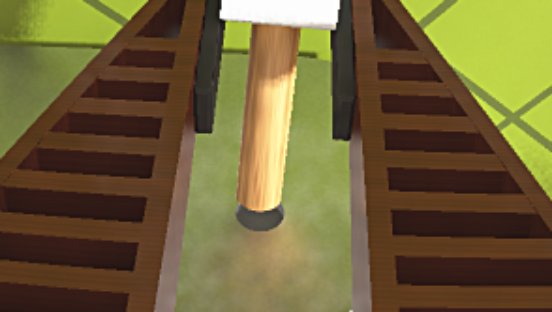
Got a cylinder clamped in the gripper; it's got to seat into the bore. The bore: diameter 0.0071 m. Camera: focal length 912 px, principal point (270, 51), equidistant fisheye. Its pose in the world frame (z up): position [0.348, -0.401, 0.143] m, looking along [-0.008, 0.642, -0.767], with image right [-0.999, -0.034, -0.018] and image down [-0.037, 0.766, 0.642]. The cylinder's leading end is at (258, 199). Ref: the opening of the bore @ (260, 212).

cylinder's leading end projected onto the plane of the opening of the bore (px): (257, 210)
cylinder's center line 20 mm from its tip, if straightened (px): (261, 98)
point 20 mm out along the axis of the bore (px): (263, 114)
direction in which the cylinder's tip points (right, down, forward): [-0.09, 0.88, 0.46]
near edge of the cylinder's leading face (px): (257, 211)
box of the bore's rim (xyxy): [235, 194, 284, 231]
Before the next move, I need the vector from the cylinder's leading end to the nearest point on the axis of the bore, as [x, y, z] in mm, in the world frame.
[-0.4, 0.0, 0.4]
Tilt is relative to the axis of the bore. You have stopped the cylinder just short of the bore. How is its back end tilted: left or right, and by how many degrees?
Right, 3.1°
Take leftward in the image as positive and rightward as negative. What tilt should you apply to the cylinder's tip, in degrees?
-3.1°
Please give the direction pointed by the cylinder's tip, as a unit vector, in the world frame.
[0.05, 0.97, 0.22]
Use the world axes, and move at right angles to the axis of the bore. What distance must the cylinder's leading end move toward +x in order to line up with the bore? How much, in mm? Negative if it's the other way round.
0
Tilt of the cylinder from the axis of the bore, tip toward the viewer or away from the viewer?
toward
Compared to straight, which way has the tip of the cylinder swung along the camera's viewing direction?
Toward the camera
